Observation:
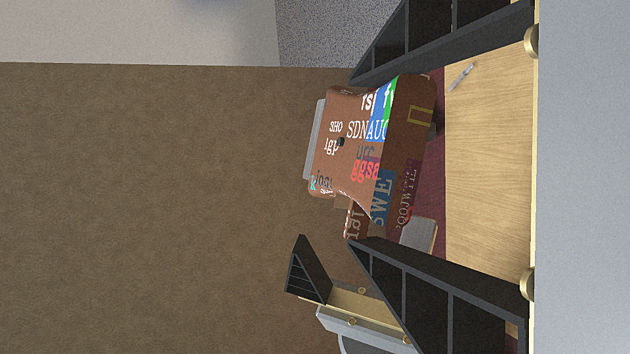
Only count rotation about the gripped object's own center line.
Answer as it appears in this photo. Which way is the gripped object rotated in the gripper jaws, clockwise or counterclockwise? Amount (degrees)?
10° clockwise
